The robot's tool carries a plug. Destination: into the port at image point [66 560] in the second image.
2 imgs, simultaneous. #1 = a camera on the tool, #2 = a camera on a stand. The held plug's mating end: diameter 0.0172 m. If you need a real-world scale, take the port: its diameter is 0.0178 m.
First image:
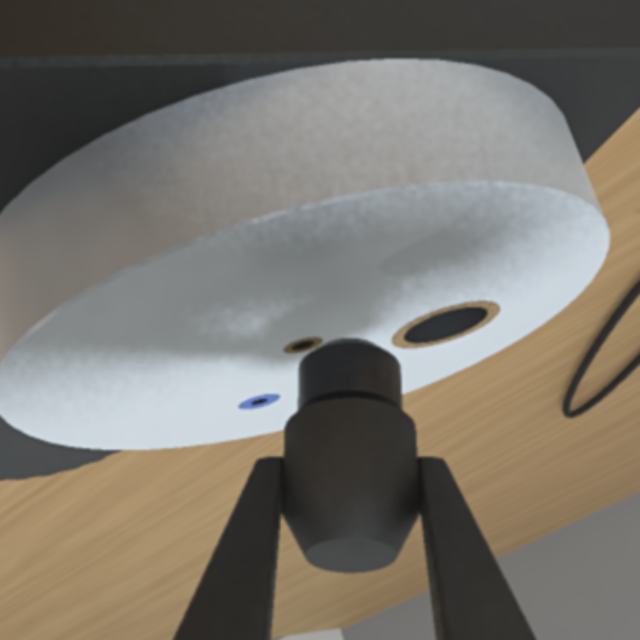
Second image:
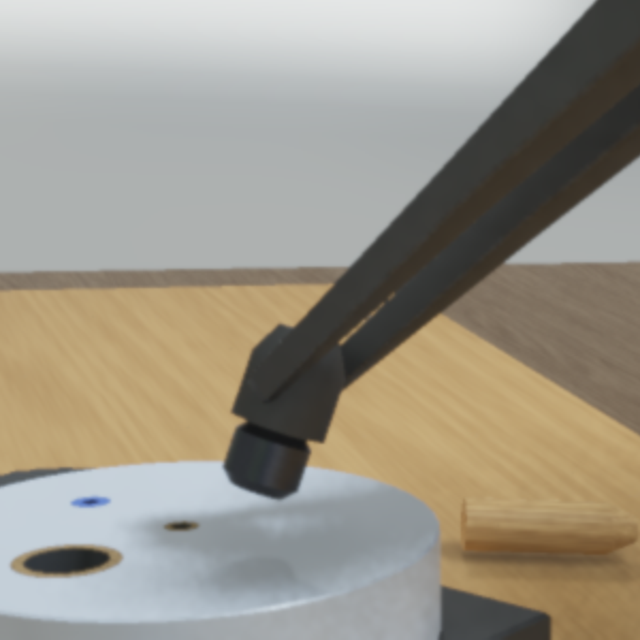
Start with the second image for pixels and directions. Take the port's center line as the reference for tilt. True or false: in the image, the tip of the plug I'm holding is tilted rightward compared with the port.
False

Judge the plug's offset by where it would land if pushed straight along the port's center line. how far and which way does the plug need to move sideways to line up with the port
39 mm left

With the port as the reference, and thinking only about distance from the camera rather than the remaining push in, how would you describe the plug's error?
Further from the camera than the target

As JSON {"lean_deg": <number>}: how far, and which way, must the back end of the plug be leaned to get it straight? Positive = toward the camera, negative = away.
{"lean_deg": 6.3}

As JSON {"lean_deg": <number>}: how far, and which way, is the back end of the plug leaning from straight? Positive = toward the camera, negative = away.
{"lean_deg": -6.3}
